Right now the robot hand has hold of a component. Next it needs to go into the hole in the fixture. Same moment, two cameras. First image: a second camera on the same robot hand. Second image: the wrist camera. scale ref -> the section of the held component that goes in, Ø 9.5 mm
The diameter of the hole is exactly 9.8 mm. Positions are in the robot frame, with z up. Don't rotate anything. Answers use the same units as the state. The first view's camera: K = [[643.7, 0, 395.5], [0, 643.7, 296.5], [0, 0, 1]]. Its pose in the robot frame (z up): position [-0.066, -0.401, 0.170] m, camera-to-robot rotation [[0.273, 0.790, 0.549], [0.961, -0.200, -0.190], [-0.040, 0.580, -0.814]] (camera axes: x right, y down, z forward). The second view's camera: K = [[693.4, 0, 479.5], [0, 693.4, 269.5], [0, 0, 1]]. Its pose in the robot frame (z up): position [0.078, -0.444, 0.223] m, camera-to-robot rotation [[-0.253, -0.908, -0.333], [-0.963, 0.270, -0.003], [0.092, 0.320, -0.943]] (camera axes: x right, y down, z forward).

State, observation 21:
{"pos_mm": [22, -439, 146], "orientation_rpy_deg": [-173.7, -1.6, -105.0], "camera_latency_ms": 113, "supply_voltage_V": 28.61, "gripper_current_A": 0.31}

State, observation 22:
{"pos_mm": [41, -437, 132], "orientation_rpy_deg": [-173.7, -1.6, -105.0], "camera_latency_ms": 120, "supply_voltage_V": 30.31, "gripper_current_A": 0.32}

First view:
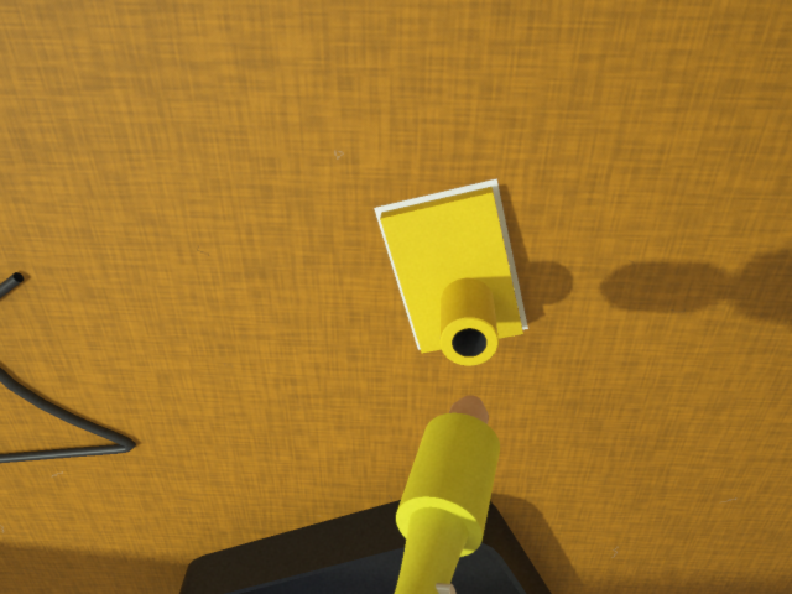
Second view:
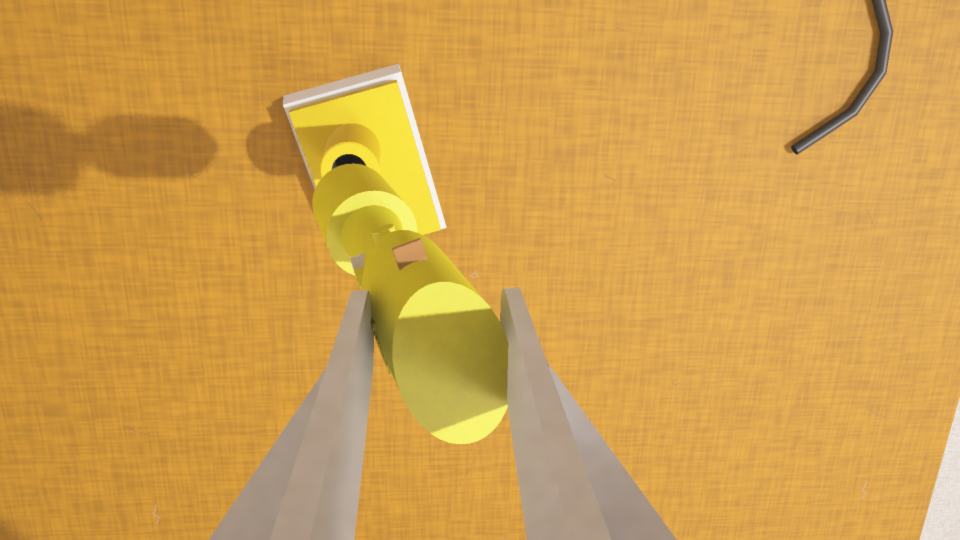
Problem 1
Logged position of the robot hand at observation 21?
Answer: [22, -439, 146]
